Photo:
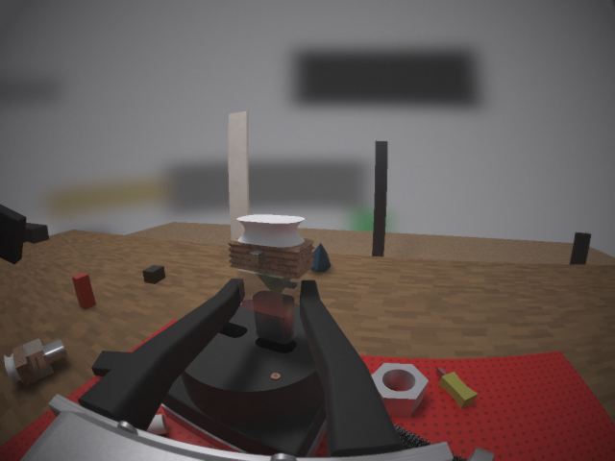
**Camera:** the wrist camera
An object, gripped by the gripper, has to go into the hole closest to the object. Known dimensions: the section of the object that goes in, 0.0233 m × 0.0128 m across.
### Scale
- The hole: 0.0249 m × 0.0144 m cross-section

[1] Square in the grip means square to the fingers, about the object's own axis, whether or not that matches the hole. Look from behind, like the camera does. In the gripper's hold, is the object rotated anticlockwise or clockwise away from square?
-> It's rotated clockwise by 22 degrees.

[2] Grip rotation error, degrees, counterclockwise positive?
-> -22°
